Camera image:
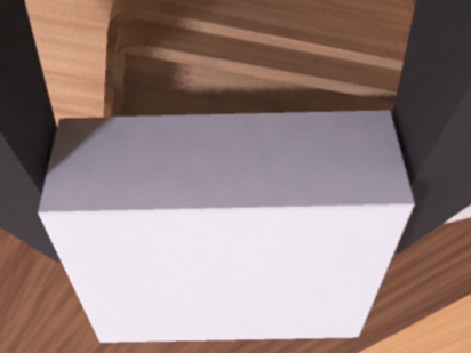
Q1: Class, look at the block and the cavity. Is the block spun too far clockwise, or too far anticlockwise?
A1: anticlockwise
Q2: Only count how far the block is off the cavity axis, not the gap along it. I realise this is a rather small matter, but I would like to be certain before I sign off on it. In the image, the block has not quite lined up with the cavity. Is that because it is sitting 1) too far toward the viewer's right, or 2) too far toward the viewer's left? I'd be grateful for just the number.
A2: 2
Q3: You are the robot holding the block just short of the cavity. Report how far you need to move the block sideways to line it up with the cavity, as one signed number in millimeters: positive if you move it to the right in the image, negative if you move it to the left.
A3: +6.5 mm
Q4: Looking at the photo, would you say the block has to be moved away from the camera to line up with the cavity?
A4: Yes
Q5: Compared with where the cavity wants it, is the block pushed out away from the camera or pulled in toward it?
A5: Pulled in
